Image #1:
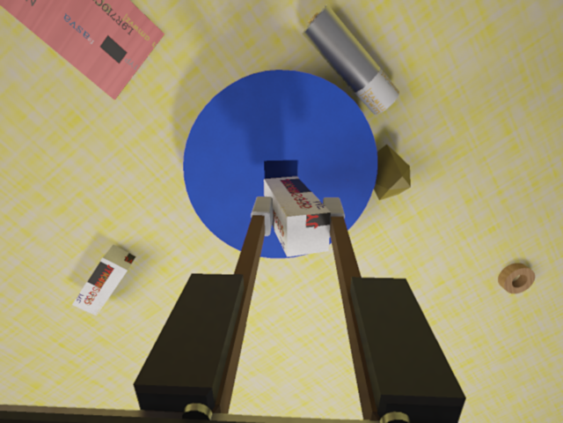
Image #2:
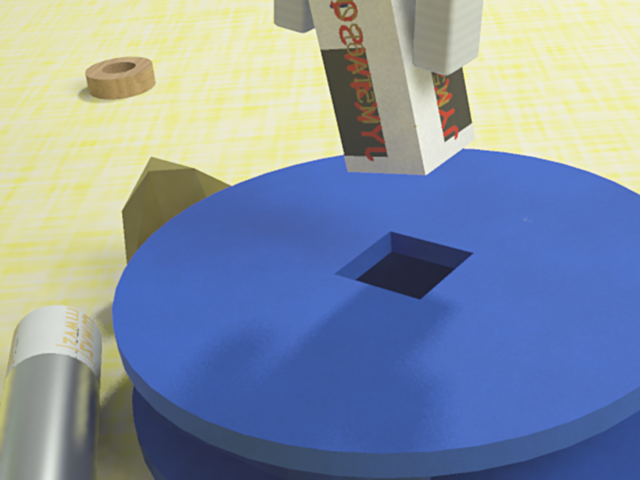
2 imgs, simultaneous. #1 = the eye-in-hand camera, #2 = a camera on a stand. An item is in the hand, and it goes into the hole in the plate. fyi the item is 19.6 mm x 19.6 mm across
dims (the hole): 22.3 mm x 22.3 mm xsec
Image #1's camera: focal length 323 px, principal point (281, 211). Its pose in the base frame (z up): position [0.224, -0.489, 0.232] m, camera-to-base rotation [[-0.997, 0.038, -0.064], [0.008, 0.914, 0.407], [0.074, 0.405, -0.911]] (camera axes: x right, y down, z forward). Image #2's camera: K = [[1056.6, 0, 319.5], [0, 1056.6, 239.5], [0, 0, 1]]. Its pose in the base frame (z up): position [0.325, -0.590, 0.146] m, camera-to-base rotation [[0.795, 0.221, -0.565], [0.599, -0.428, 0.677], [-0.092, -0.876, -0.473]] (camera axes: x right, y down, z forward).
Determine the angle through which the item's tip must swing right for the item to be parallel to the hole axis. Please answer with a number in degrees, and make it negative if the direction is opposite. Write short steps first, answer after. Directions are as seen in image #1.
Tip at (280, 193)
50 mm back along its center line: (307, 232)
If it were straight, that would be at (289, 233)
The difference has a component of 18.0 px right
At about 2.24 px/mm, that's 18.0 / 2.24 = 8.0 mm
Its tail end leans asin(8.0 / 50) = 9° that way, so its tip points left
So: 9
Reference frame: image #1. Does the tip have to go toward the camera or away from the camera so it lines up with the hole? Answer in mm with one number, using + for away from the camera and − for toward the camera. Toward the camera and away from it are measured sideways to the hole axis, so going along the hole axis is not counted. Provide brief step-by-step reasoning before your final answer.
Image #1: tip at (280, 193), hole at (281, 176)
Image #2: tip at (411, 155), hole at (404, 263)
Let g be the gap along the axis, d the offset away from image #1's camera, and s the offset to the right in image #1
s ≈ -2.5 mm
In image #1 it looks 9.6 mm out along the axis: 0.31 g + 0.95 d + 0.02 s = 9.6
In image #2 it looks 22.5 mm out along the axis: 0.87 g + 0.46 d + 0.2 s = 22.5
Solving: g = 25.5 mm, d = 1.9 mm
So: -1.9
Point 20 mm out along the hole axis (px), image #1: (283, 187)
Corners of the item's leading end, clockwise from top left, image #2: (347, 171), (399, 137), (475, 139), (425, 175)
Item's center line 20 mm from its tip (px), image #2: (393, 63)
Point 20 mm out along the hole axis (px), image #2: (399, 181)
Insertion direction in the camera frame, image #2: [0.09, 0.88, 0.47]
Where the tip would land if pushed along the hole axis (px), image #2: (417, 261)
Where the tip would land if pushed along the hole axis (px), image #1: (278, 179)
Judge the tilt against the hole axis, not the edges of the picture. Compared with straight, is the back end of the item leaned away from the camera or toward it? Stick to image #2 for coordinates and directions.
Away from the camera
